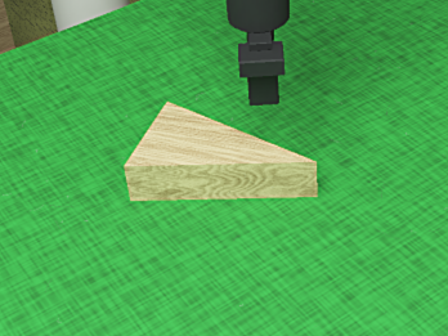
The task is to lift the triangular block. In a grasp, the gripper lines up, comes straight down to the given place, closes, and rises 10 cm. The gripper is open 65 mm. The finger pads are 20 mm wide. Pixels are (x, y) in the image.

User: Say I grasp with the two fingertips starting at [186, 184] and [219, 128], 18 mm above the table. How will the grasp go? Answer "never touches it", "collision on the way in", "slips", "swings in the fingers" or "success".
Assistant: success
